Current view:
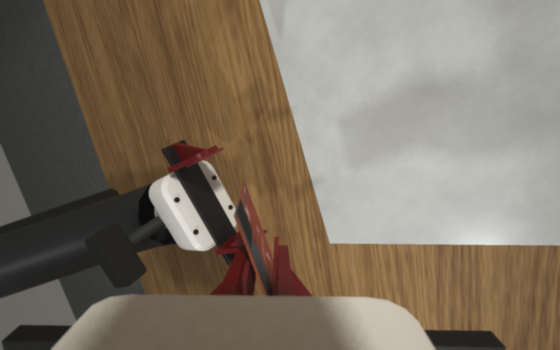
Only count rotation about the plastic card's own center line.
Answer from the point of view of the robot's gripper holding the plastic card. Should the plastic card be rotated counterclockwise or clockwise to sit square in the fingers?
clockwise

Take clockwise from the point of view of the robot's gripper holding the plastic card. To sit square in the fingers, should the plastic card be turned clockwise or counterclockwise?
clockwise
